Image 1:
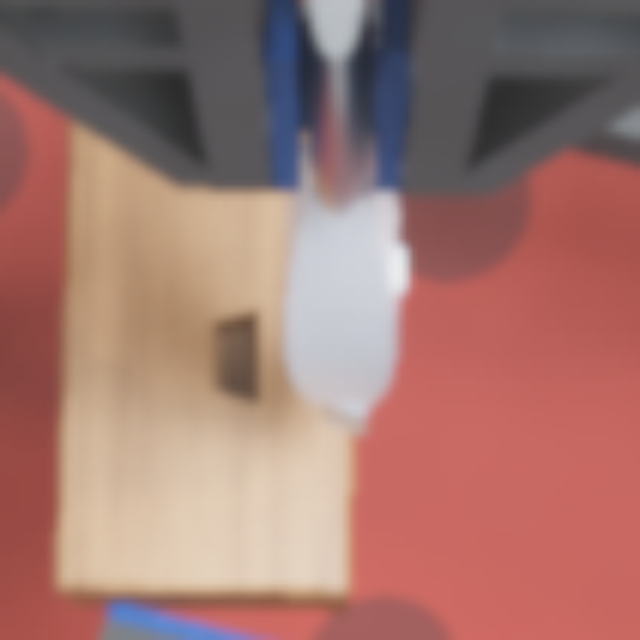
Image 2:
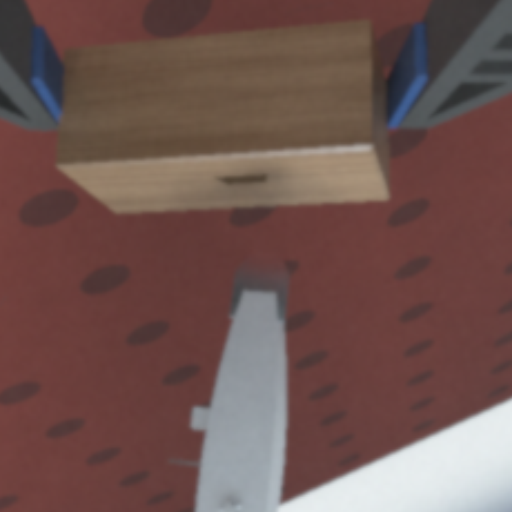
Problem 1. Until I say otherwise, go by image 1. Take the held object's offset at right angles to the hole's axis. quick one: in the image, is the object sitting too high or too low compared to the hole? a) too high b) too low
b
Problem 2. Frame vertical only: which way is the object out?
Toward the bottom
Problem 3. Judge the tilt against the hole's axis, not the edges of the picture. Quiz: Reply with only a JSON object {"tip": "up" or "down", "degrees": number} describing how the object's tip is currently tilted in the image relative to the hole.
{"tip": "down", "degrees": 6}
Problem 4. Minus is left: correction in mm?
-8 mm
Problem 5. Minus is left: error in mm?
8 mm
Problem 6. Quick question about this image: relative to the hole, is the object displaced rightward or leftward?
It's displaced rightward.
